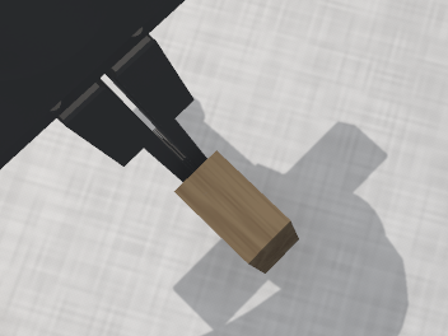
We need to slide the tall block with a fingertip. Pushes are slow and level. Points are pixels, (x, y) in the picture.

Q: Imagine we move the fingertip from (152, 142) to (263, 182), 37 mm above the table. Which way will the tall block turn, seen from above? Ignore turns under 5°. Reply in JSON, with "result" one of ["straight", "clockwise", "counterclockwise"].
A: {"result": "clockwise"}

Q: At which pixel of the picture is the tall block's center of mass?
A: (243, 218)

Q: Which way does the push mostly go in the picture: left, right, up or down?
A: right
